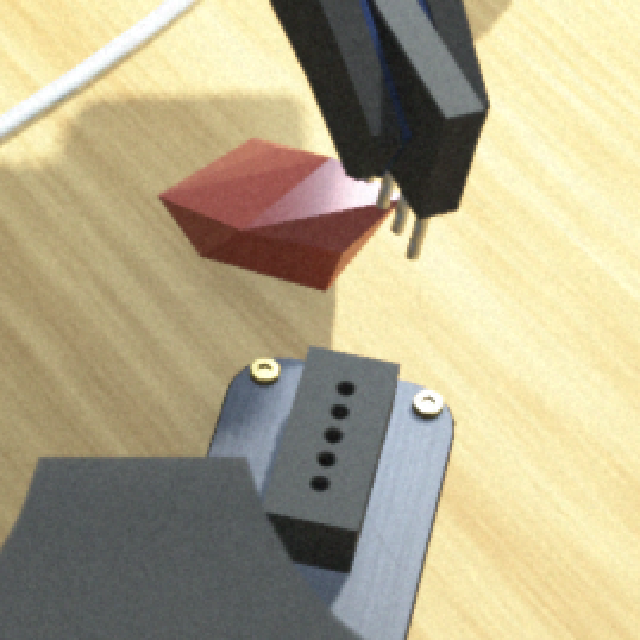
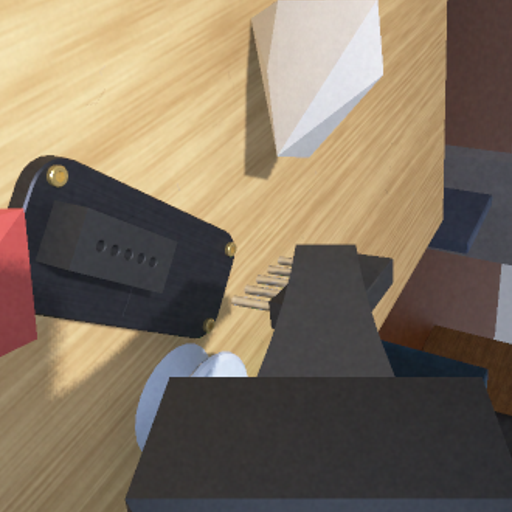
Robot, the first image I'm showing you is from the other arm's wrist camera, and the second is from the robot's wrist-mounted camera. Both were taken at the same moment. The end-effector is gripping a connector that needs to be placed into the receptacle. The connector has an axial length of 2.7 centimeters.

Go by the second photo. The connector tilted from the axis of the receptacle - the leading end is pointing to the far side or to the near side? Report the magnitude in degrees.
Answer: 1 degree to the near side
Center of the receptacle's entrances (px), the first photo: (333, 435)
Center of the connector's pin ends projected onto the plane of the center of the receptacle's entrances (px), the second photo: (115, 243)
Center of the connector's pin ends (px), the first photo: (382, 204)
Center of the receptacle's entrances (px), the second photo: (128, 254)
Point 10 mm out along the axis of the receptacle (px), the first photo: (339, 391)
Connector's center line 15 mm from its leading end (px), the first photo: (404, 119)
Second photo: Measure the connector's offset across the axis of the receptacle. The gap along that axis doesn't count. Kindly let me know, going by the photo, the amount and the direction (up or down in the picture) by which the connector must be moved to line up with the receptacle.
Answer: Down, 1.9 mm
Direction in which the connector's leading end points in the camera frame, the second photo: [-0.91, -0.13, 0.39]
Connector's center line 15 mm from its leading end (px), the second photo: (320, 289)
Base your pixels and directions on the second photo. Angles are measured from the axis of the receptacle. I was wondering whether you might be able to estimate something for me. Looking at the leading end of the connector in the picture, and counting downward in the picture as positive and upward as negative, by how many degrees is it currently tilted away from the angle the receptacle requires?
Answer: +4°
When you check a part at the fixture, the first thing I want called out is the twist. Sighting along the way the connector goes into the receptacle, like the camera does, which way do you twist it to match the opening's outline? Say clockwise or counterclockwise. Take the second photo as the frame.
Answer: clockwise
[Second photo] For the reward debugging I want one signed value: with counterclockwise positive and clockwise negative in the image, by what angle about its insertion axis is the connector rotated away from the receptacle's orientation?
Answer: 36°
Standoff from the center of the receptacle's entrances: 42.0 mm
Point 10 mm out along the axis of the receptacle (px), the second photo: (159, 262)
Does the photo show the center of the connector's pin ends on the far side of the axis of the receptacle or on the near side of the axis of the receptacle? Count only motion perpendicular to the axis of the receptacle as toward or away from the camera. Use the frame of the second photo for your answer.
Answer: Near side
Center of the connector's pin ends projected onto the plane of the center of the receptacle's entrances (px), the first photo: (351, 409)
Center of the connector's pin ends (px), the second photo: (258, 279)
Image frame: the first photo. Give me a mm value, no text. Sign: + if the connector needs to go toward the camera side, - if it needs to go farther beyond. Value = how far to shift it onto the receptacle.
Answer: 5.8
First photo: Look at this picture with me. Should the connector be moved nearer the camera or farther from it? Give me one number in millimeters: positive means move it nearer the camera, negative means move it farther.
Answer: +5.8 mm
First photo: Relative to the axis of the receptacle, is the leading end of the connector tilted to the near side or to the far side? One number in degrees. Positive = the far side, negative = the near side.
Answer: 1
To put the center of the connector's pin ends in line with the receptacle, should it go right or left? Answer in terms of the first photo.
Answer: Left
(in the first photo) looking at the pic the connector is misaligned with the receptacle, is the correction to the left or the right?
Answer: to the left
